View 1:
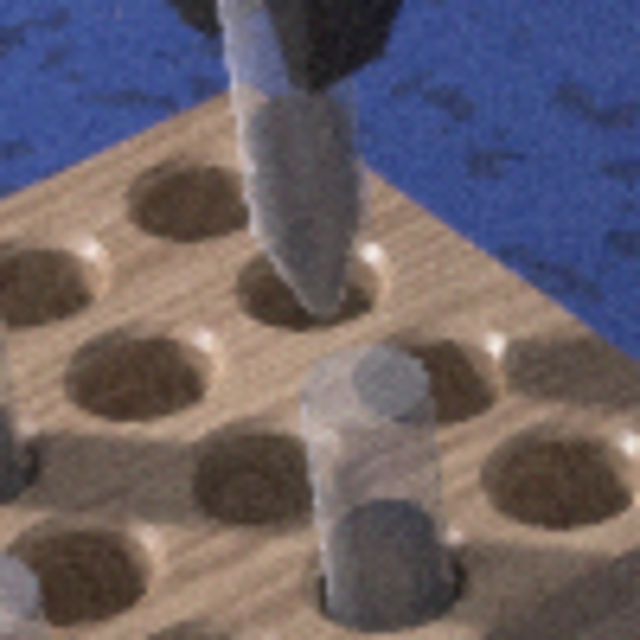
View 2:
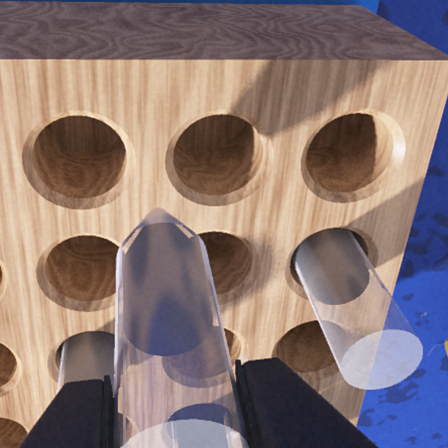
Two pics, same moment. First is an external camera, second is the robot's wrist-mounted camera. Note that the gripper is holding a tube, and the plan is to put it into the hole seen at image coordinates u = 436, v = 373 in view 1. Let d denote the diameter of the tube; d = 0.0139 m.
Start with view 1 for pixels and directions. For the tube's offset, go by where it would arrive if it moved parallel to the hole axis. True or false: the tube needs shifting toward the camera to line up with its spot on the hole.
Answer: True
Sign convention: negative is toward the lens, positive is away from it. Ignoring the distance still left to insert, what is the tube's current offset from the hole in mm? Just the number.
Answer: 6.1
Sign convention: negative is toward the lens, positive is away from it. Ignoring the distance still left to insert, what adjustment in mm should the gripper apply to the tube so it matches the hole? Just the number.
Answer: -6.1
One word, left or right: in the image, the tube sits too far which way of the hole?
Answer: left
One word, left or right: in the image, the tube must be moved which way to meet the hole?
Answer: right
